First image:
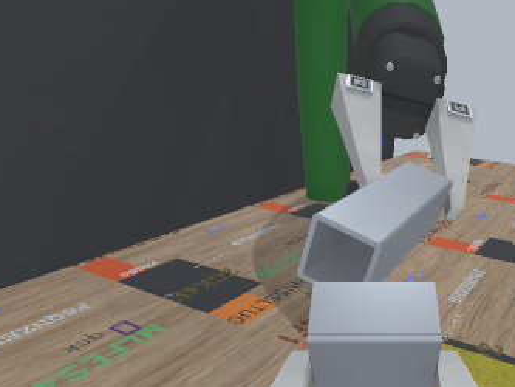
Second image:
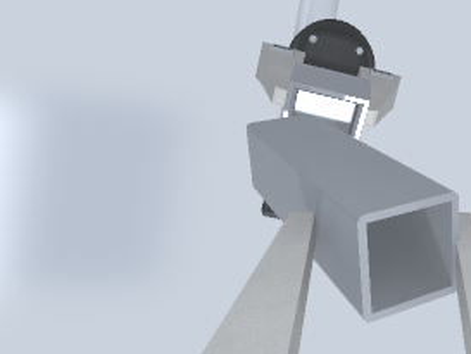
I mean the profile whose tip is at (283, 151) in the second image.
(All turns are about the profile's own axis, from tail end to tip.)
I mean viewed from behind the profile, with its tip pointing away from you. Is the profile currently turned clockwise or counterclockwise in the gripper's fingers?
Counterclockwise
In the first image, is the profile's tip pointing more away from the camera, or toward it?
Toward
